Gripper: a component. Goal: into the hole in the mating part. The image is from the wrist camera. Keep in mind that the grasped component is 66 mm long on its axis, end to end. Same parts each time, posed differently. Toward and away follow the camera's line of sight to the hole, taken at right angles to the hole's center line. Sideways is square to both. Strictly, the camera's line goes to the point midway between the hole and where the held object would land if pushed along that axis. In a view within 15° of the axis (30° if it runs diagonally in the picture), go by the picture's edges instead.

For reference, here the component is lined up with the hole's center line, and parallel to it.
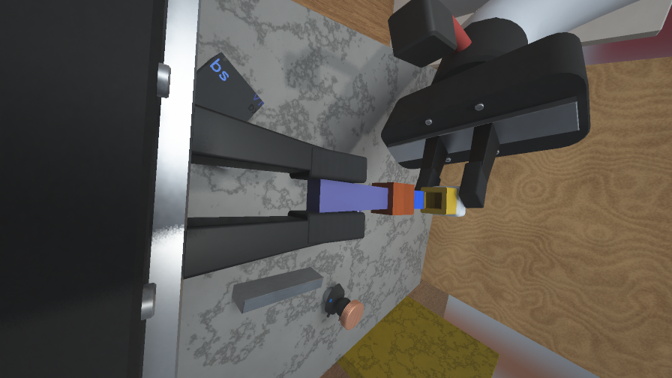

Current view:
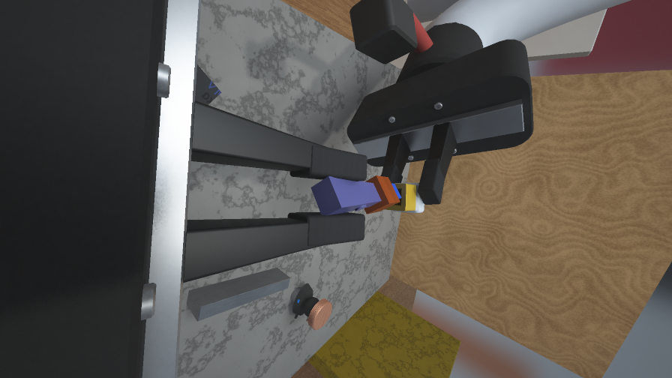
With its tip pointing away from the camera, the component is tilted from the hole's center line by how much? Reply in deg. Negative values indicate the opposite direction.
11.4
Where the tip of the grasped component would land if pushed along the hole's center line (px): x=393, y=194
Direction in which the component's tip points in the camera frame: [0.54, 0.00, 0.84]

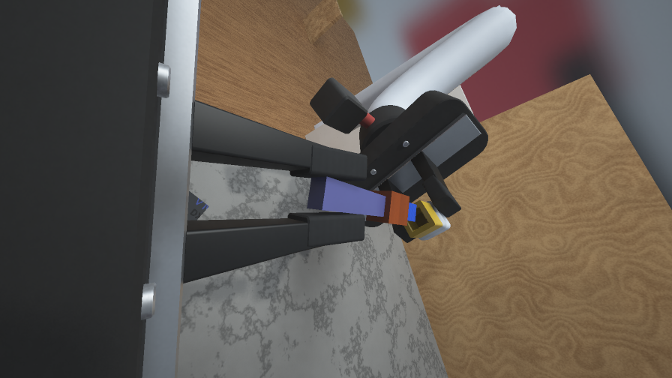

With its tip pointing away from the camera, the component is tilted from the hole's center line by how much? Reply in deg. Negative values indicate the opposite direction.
-3.2

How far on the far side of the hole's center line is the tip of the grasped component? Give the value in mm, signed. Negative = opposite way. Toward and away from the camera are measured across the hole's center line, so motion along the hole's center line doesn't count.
2.5
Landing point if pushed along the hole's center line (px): x=411, y=213
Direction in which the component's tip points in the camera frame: [0.71, 0.18, 0.69]

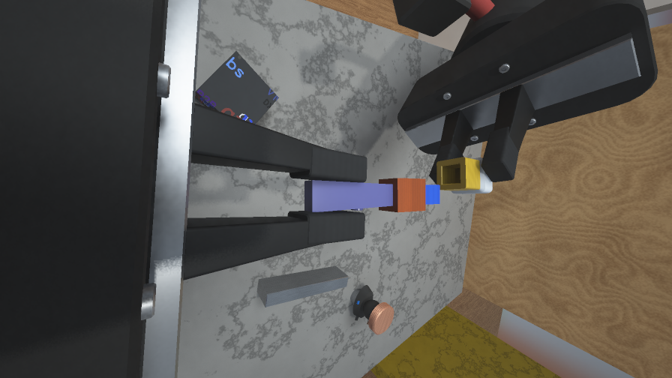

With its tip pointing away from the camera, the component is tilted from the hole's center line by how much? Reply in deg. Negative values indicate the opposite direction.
-2.5

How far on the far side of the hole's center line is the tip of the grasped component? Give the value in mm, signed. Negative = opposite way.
0.8
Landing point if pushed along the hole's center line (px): x=446, y=195
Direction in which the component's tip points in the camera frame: [0.89, 0.00, 0.46]

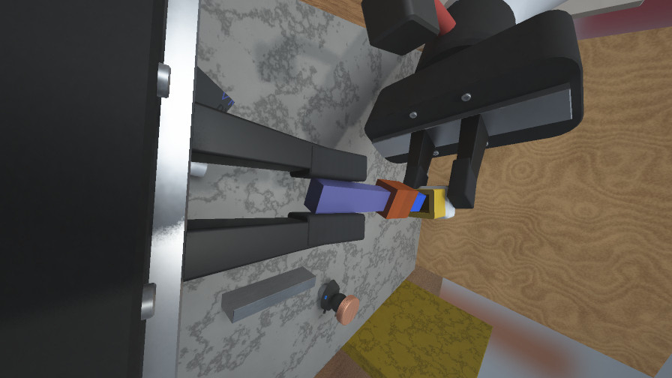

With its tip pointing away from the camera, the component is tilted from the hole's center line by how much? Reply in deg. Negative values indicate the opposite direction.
-1.0
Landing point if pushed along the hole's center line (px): x=419, y=199
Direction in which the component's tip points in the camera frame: [0.78, 0.05, 0.63]

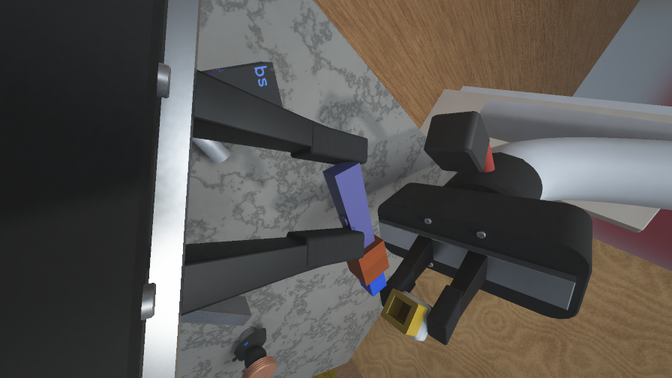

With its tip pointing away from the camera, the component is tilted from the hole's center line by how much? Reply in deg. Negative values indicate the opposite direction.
8.4

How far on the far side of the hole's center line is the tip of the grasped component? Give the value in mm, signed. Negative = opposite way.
7.1
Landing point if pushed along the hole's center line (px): x=389, y=292
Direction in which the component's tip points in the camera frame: [0.26, 0.85, 0.45]

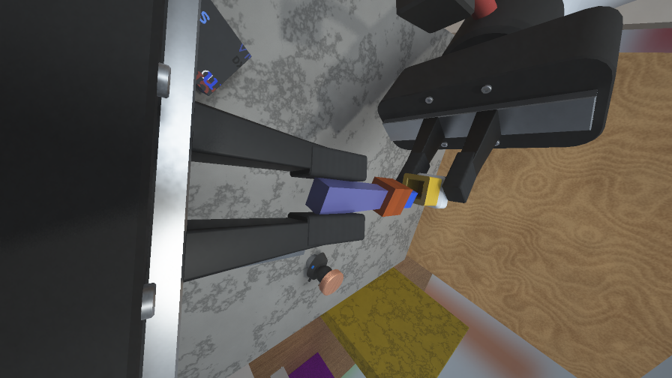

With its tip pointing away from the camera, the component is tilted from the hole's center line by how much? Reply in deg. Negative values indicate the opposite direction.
6.3

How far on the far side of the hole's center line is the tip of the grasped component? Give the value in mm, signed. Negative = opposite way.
2.5
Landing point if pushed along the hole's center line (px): x=409, y=196
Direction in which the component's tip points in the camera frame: [0.70, 0.03, 0.71]

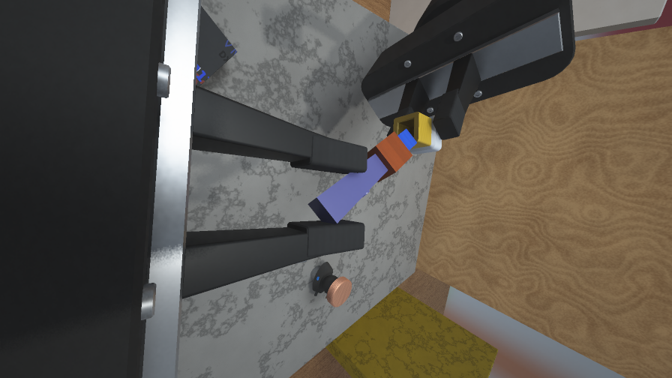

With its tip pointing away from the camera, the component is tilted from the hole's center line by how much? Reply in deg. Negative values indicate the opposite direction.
19.9

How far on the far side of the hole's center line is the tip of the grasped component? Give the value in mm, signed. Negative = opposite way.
-5.4
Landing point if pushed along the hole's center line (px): x=409, y=141
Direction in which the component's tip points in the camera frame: [0.63, -0.52, 0.57]
